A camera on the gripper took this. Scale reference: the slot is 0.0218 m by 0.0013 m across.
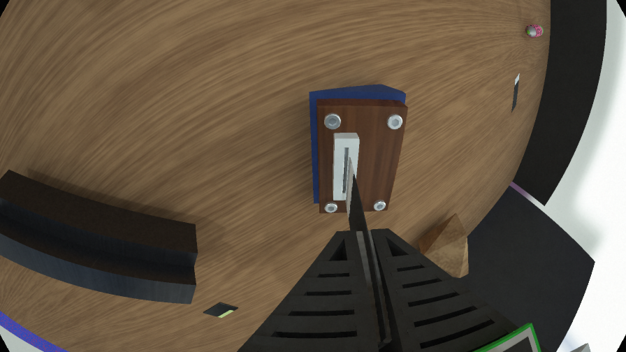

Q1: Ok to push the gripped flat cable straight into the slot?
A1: Yes. It's lined up and straight, so slide it straight in.
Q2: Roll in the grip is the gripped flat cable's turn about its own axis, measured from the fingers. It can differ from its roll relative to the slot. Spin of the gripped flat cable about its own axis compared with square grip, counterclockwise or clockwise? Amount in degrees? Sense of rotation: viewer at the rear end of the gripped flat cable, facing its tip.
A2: 0 deg
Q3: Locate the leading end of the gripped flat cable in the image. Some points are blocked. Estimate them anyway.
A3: (347, 181)
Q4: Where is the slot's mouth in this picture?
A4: (345, 172)
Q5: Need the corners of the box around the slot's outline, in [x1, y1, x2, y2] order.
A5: [342, 148, 348, 193]
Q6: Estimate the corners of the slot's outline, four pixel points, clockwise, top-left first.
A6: (345, 148), (348, 148), (345, 193), (342, 193)
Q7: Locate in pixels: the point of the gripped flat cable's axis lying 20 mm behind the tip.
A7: (355, 221)
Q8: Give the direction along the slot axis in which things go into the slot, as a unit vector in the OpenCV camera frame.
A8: [0.00, -0.59, 0.81]
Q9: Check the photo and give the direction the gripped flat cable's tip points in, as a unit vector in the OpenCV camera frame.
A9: [0.00, -0.59, 0.81]
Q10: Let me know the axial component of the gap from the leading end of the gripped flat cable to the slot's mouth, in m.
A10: 0.0056 m
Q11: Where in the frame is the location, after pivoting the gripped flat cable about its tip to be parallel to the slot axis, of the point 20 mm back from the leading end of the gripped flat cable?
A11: (355, 221)
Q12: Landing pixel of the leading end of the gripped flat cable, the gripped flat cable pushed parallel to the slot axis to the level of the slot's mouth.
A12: (346, 172)
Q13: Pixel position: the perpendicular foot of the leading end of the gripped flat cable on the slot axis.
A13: (347, 181)
